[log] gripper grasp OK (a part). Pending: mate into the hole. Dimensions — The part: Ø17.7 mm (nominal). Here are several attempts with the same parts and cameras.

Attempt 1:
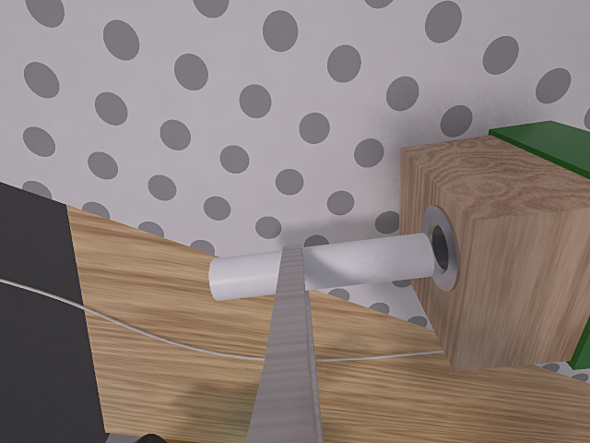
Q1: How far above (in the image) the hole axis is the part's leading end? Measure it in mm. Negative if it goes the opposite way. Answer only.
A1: -2
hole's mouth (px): (437, 247)
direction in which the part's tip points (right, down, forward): [0.99, -0.12, -0.06]
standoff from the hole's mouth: 6 mm

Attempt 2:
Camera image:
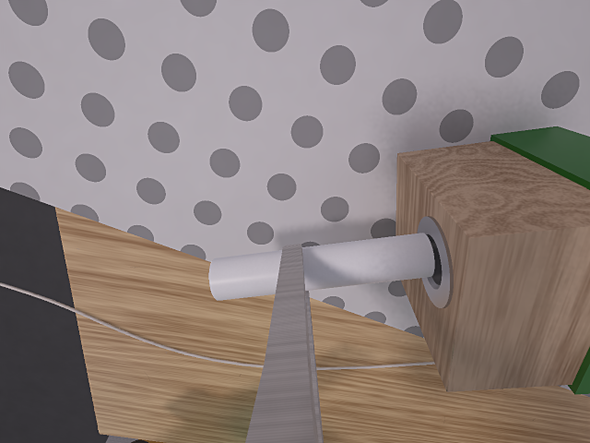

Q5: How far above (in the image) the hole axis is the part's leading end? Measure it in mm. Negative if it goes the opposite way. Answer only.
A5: 3
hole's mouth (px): (431, 261)
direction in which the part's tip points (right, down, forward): [0.99, -0.13, -0.07]
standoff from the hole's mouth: 0 mm

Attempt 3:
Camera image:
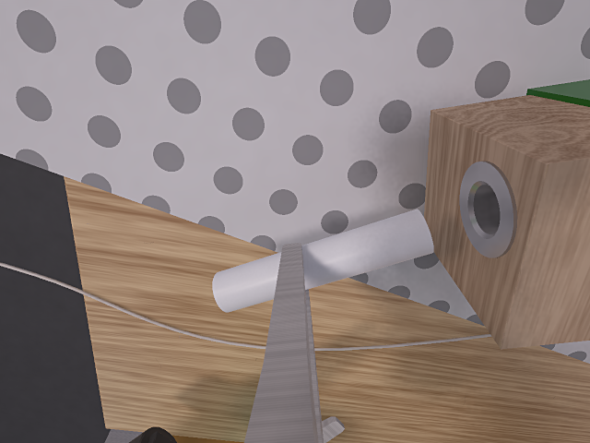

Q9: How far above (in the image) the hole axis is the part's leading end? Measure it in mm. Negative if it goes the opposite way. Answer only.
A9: -5
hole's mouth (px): (482, 210)
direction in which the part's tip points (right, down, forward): [0.93, -0.31, -0.17]
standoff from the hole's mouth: 20 mm

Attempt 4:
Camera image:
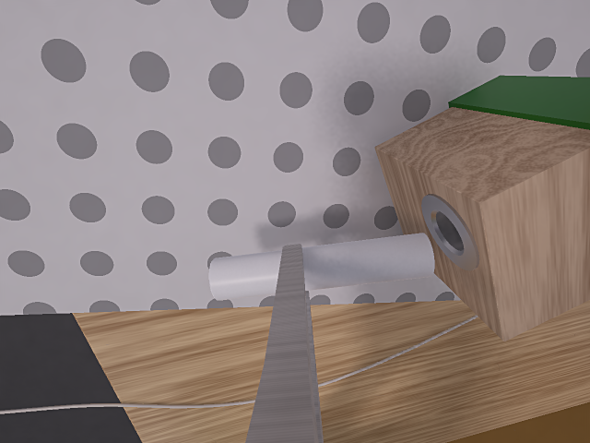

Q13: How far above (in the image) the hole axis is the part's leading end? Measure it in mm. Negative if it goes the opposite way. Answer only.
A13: -4
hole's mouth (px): (446, 232)
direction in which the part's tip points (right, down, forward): [0.99, -0.13, -0.07]
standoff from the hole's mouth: 13 mm

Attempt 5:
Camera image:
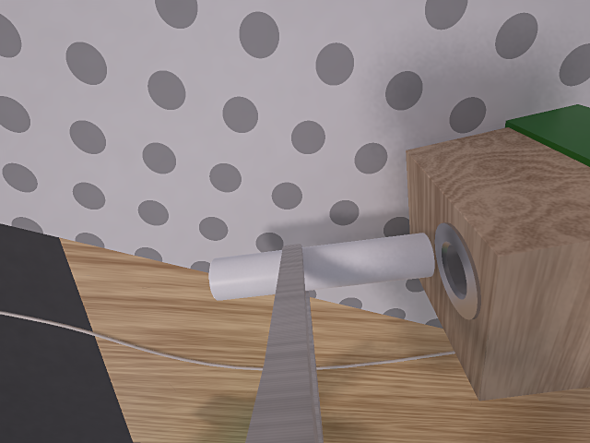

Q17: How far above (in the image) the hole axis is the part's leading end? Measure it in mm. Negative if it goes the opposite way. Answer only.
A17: 7
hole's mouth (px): (453, 270)
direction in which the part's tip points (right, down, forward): [0.99, -0.13, -0.07]
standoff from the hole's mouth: 6 mm

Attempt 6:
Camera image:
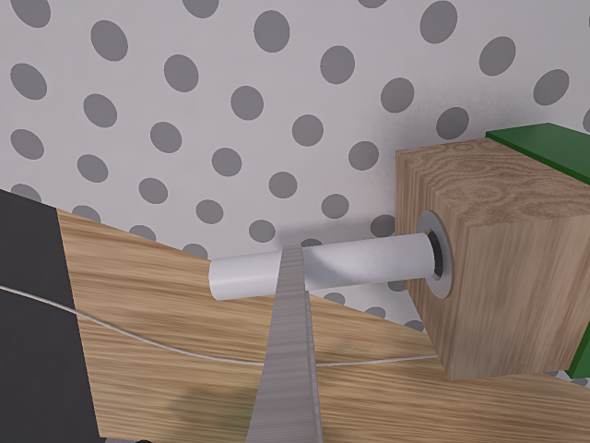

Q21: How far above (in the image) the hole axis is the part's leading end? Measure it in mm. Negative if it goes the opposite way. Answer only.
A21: 0
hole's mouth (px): (431, 253)
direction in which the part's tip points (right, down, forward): [0.99, -0.13, -0.07]
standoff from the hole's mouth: 2 mm

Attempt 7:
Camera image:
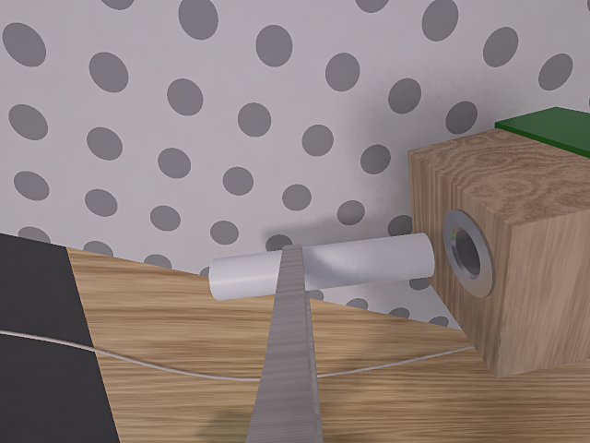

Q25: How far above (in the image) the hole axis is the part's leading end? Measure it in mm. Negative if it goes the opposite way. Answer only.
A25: 3
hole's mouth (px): (464, 252)
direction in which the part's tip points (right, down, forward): [0.99, -0.13, -0.07]
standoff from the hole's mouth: 14 mm

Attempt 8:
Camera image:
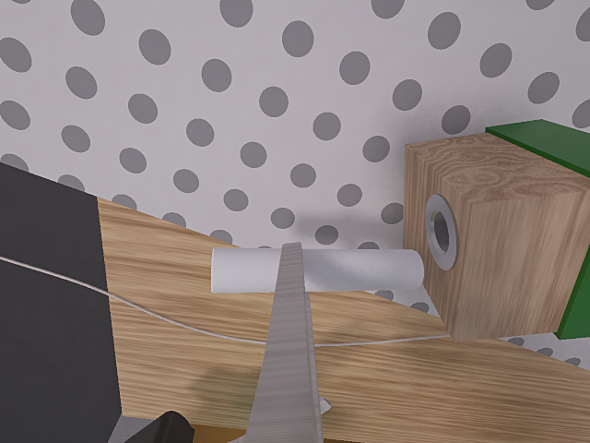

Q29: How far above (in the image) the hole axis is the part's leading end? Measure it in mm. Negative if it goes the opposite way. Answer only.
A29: -15
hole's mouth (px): (438, 232)
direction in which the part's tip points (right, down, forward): [0.98, 0.03, 0.20]
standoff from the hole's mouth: 16 mm
